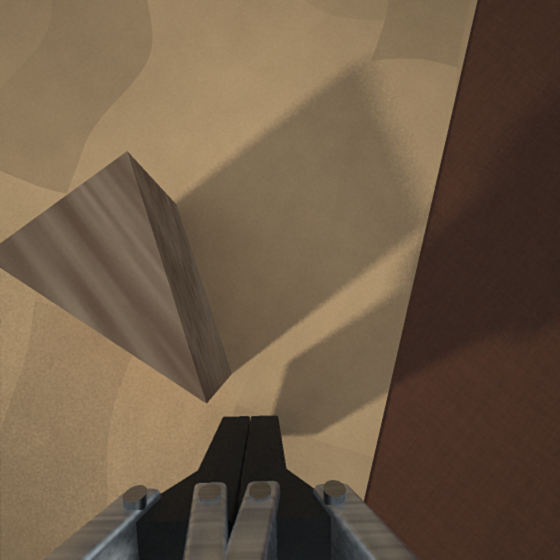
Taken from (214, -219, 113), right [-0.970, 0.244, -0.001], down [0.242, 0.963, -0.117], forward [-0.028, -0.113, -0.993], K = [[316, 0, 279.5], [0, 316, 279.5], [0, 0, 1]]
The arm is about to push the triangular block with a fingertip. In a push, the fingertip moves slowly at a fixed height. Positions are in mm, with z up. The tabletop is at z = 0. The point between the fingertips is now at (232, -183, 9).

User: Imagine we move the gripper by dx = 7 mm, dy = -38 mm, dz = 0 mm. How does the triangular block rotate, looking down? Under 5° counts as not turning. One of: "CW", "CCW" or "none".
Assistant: CCW

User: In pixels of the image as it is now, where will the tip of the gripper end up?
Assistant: (204, 331)

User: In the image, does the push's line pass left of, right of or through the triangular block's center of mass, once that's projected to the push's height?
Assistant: Right of it

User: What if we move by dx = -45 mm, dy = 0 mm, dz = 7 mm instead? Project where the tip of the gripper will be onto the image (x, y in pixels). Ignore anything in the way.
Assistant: (397, 415)

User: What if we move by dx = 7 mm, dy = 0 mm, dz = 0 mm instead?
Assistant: (228, 451)

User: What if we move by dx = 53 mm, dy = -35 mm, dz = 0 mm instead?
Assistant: (65, 374)
